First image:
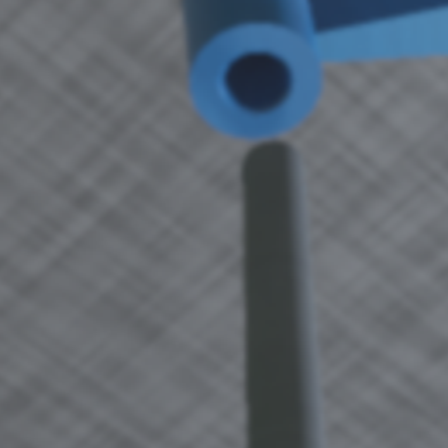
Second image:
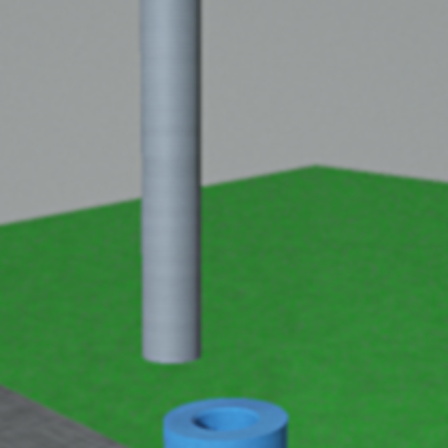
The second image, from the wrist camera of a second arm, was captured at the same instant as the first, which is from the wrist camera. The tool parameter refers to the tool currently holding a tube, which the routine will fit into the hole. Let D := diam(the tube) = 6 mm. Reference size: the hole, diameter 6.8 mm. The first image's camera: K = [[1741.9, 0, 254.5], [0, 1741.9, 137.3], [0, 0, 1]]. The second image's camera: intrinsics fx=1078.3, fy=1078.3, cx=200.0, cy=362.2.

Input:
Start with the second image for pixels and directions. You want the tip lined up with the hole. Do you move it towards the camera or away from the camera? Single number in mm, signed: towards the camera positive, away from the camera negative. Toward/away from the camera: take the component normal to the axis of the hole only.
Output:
0
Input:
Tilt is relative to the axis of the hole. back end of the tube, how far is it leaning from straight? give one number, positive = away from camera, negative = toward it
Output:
+3°
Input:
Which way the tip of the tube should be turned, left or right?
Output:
It should be turned to the right.
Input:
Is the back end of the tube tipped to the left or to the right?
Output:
right
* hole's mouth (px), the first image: (256, 82)
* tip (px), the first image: (273, 167)
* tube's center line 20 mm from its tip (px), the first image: (278, 286)
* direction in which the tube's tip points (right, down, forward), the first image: [-0.01, -0.50, 0.86]
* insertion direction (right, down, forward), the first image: [-0.08, -0.54, 0.84]
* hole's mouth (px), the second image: (225, 418)
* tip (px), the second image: (172, 356)
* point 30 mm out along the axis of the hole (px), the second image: (213, 132)
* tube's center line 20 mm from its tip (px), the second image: (171, 161)
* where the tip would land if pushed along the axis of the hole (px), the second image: (176, 422)
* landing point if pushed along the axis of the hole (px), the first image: (266, 126)
